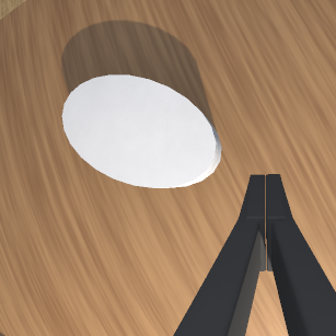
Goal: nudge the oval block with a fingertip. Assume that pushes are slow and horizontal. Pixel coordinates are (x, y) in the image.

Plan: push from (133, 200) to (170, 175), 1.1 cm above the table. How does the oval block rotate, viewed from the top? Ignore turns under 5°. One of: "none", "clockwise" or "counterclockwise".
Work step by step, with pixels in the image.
In the image, it goes mostly right.
The center of mass is at (137, 131).
The push's line passes below the center of mass.
Pushing right, below the center of mass, turns it counterclockwise.
Answer: counterclockwise
